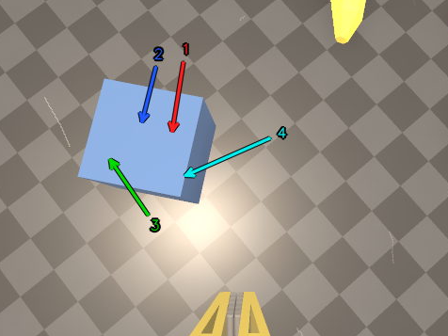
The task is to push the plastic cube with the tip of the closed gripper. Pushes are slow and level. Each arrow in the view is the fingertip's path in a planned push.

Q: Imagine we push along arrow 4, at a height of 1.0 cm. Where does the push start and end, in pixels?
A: From (269, 138) to (185, 175)

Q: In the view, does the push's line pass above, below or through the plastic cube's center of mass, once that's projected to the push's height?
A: Below it

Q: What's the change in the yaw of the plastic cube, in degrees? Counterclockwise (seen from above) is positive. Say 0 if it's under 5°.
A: -28
